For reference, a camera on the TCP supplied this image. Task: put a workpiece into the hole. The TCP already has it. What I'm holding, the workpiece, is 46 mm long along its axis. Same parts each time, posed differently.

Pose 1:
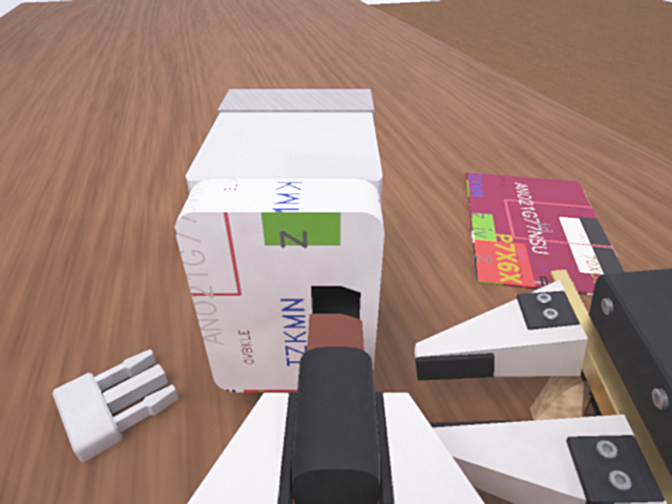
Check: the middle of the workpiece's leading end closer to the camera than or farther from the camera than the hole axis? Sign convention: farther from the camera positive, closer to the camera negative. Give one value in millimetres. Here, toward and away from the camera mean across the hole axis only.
0.0
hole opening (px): (336, 307)

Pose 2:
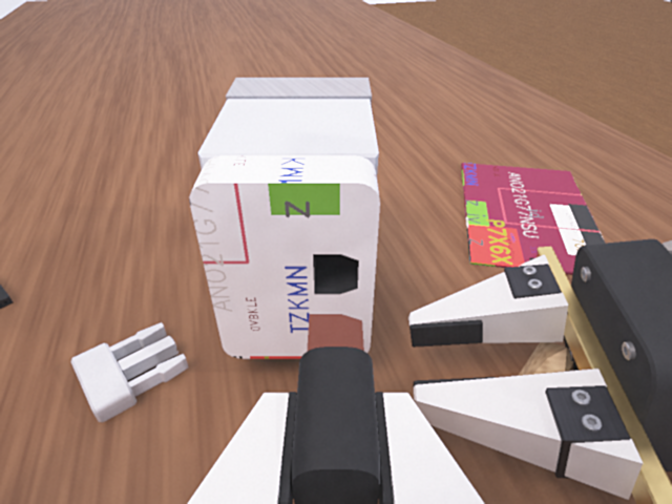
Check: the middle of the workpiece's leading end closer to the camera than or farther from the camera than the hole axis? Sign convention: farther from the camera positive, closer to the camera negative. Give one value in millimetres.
0.0
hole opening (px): (336, 274)

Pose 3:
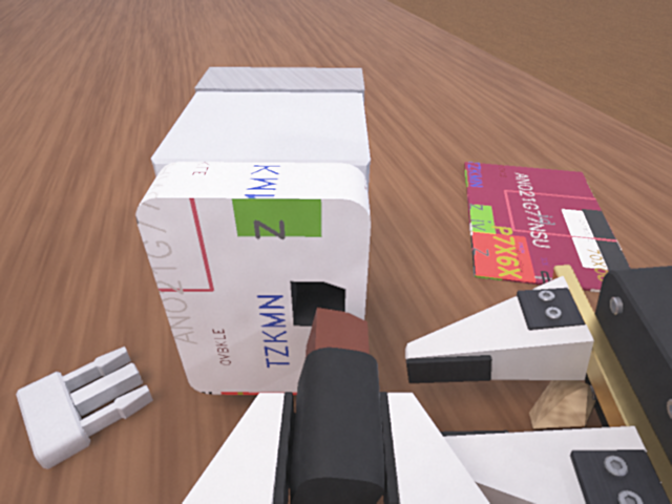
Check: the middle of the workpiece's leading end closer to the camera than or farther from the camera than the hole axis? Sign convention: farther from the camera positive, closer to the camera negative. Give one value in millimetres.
7.7
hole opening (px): (318, 304)

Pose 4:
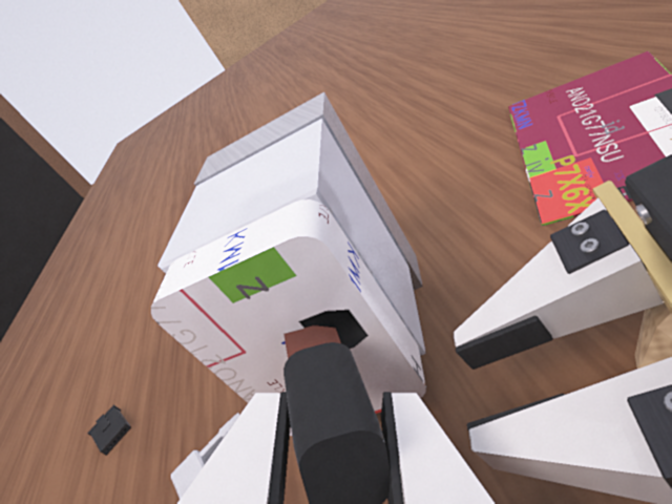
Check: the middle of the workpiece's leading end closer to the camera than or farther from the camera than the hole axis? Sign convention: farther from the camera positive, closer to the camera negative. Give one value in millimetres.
5.4
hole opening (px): (336, 331)

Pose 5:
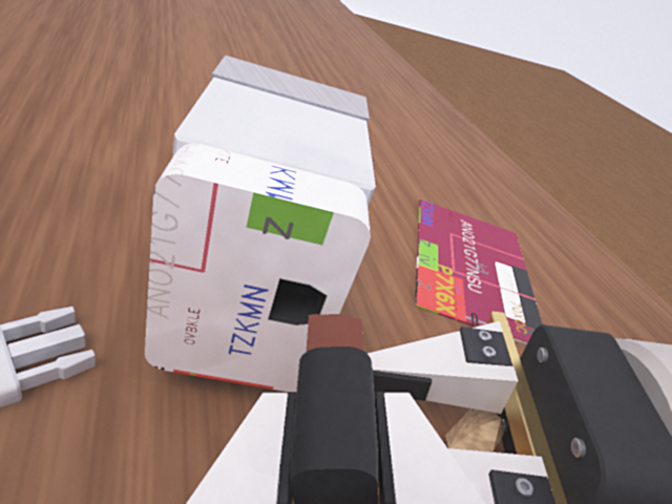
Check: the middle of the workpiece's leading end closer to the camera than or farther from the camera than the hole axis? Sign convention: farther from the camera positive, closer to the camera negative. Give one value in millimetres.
2.2
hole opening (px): (297, 304)

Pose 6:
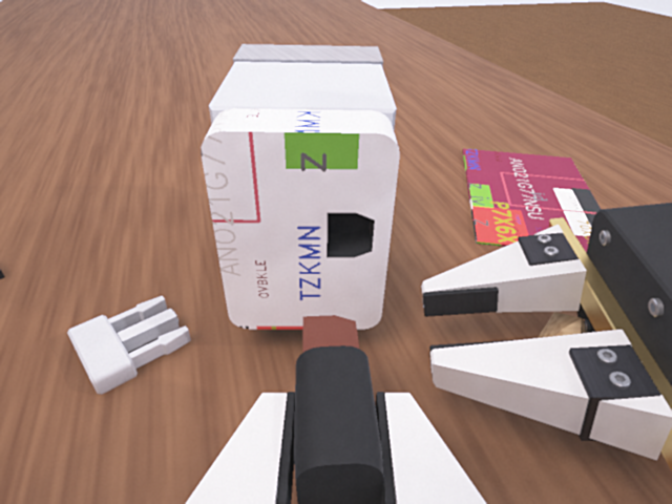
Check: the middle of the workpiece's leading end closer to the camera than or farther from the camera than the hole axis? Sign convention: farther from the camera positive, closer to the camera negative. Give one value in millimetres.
14.6
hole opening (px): (350, 236)

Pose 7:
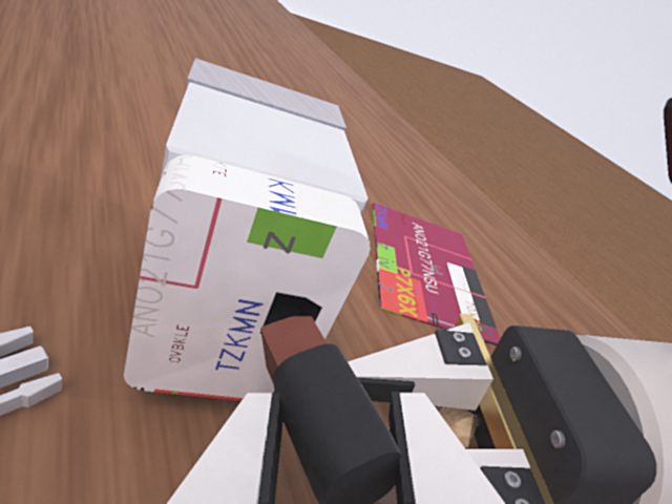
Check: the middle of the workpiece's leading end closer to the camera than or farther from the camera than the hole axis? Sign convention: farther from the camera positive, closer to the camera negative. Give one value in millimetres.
-0.4
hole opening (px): (292, 317)

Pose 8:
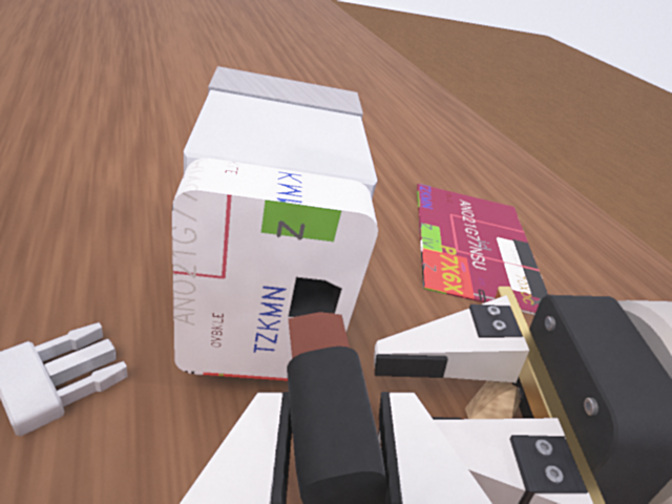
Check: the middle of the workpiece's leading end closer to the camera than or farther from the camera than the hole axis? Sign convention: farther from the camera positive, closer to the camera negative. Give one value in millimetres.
-3.1
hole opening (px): (315, 299)
